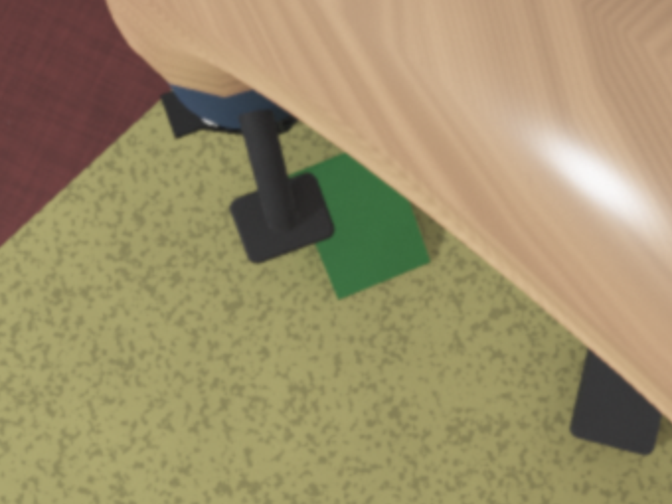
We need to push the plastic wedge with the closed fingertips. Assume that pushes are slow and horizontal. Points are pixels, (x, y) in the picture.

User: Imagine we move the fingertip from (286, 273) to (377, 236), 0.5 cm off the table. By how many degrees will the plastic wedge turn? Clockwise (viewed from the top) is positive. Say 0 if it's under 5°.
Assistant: -41
